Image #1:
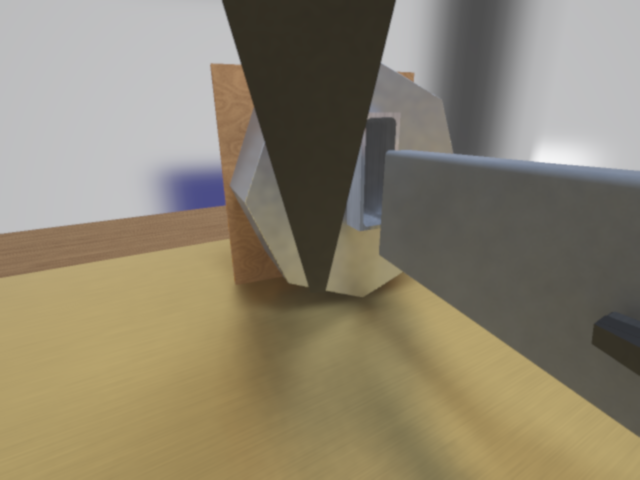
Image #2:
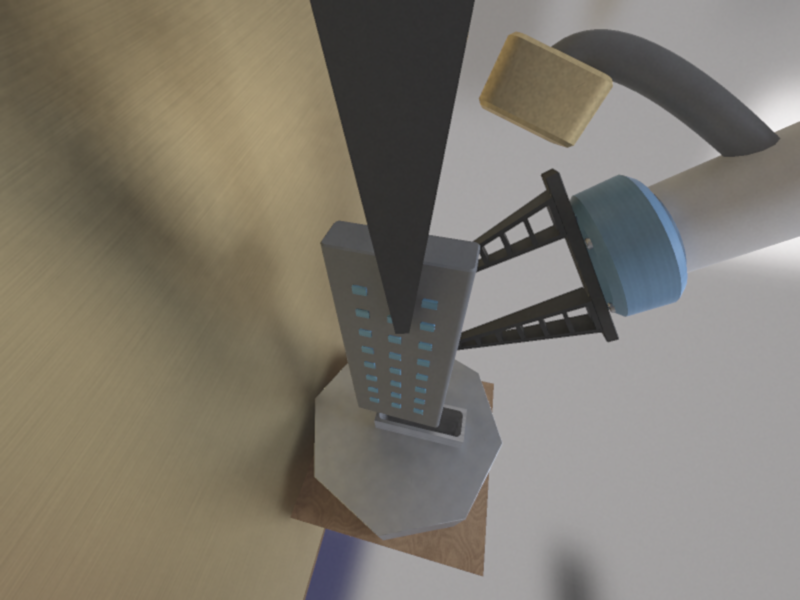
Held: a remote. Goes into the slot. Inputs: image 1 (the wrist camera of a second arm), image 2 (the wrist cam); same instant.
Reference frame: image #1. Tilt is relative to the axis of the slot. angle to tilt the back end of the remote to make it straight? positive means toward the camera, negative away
-3°
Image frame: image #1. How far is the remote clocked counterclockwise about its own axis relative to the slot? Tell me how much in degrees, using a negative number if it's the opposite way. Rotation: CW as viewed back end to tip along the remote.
-1
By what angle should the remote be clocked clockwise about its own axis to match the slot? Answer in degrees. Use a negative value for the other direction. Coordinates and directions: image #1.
-1
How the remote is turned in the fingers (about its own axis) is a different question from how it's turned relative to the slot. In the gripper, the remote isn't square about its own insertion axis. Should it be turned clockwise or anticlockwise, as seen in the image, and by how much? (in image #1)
anticlockwise, 16°
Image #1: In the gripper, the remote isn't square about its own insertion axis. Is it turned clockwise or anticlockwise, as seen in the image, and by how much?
clockwise, 16°
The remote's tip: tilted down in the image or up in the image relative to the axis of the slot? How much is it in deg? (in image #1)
up, 1°
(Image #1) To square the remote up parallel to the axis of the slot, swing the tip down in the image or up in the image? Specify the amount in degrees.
down, 1°
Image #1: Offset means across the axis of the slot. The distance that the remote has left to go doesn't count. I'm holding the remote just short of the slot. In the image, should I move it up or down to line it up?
up
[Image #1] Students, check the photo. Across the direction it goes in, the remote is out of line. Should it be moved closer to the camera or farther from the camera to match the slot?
Closer
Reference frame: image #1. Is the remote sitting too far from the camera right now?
Yes
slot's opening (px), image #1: (379, 174)
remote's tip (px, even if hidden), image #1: (395, 205)
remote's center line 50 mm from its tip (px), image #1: (481, 238)
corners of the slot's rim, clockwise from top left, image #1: (365, 117), (396, 117), (391, 223), (363, 227)
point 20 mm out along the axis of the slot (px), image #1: (405, 179)
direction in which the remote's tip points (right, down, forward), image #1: [-0.31, -0.30, 0.90]
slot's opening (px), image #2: (421, 414)
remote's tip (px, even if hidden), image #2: (399, 406)
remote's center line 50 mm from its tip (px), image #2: (399, 360)
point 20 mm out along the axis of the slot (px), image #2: (422, 402)
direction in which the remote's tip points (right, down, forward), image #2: [0.00, 0.67, 0.74]
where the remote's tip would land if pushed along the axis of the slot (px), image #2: (399, 412)
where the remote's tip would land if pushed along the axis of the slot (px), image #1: (381, 200)
